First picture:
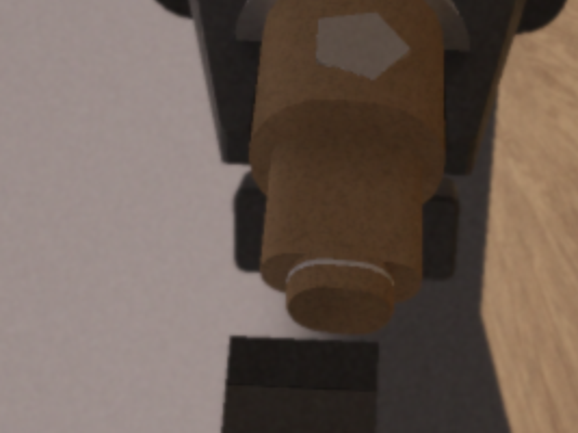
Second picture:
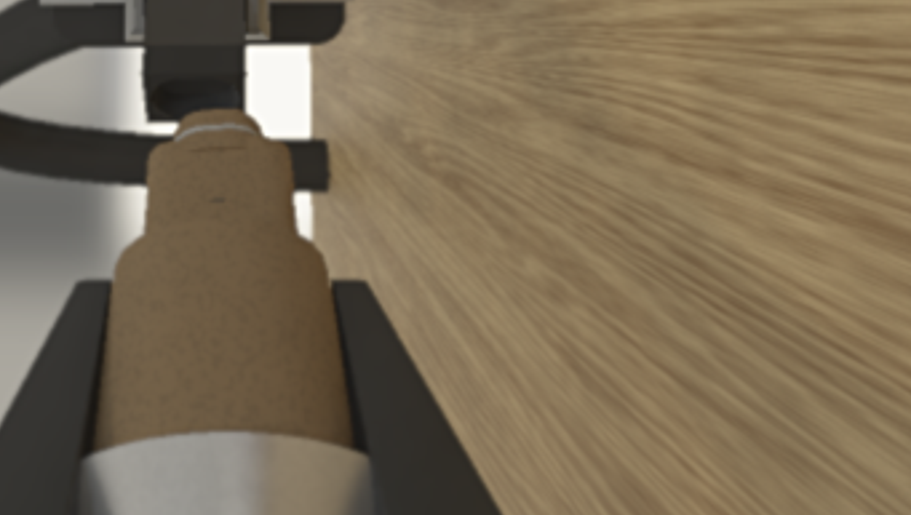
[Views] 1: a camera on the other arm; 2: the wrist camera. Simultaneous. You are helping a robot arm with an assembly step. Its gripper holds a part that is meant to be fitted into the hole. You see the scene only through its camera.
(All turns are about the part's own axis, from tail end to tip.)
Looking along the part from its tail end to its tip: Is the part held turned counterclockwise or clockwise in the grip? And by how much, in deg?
4° counterclockwise

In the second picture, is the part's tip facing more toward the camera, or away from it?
away
